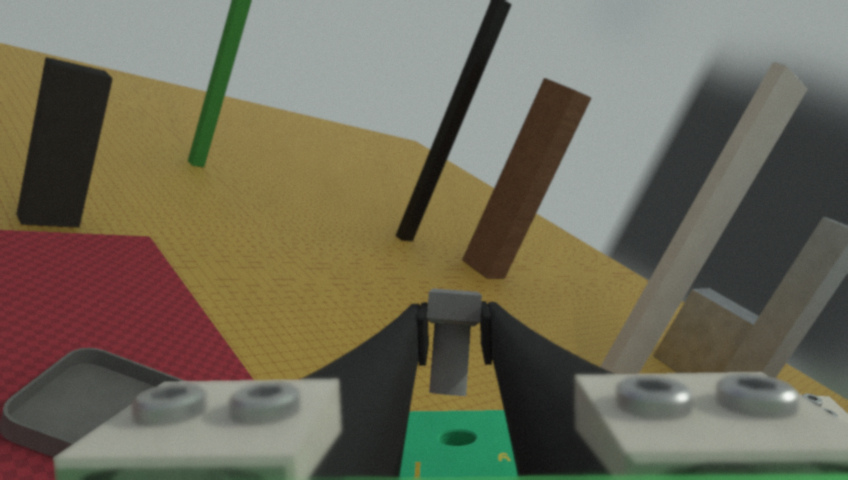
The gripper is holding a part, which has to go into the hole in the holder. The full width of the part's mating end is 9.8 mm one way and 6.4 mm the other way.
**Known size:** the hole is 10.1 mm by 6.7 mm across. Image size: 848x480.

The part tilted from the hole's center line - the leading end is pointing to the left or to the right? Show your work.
Leading end at (447, 393)
20 mm back along its center line: (453, 317)
If it were straight, that would be at (445, 324)
The difference has a component of 7.9 px to the right
At about 3.84 px/mm, that's 7.9 / 3.84 = 2.1 mm
Its rear end leans asin(2.1 / 20) = 6° that way, so its leading end points to the left
Final answer: left
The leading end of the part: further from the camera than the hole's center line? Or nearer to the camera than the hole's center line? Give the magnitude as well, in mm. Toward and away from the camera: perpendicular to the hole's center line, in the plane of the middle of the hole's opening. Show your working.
Leading end at (447, 393), hole at (457, 437)
Gap along the axis ≈ 15.3 mm
Pushed straight in, it lands at (449, 443)
Its miss has a component of 6.4 px nearer to the camera
Scale that way ≈ 2.27 px/mm
Offset = 6.4 / 2.27 = 2.8 mm
Final answer: nearer, 2.8 mm
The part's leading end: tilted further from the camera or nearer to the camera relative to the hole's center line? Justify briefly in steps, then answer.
If it were straight, the part would be seen about 58° from end-on
It's seen about 85° from end-on
Its rear end leans 85 - 58 = 27° further from the camera, so its leading end points nearer to the camera
Final answer: nearer
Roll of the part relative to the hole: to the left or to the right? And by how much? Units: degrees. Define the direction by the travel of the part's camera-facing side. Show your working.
Across its leading end, its midline runs from (429, 392) to (466, 395)
Matched to the hole, that would run from (429, 392) to (466, 395)
So it's rolled about 0°
Final answer: 0 degrees
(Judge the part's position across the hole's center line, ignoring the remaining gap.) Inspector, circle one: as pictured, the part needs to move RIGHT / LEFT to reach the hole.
Right
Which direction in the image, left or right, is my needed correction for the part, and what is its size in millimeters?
Right, 2.2 mm
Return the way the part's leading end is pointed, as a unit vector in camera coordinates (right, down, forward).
[-0.08, 0.98, -0.16]
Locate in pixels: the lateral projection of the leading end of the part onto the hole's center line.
(455, 388)
